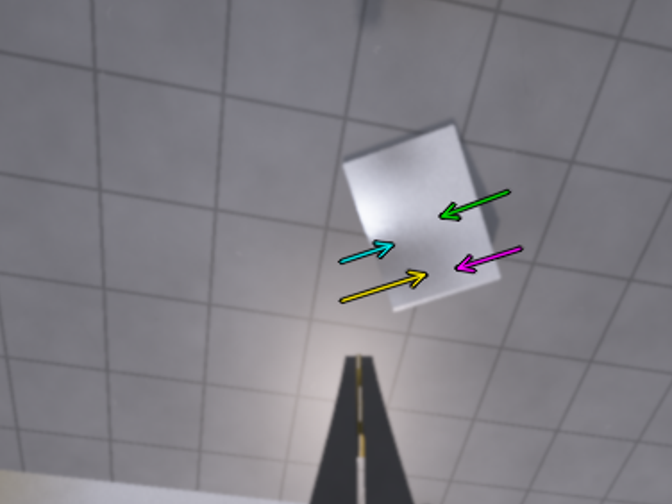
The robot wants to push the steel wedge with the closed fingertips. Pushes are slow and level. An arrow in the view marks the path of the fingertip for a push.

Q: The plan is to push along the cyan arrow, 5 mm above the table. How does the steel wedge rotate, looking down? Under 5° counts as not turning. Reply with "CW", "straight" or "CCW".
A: straight

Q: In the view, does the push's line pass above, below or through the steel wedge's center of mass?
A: Through it

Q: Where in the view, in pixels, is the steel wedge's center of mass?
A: (426, 235)

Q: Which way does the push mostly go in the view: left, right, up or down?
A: right

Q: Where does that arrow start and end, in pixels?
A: From (341, 261) to (391, 245)
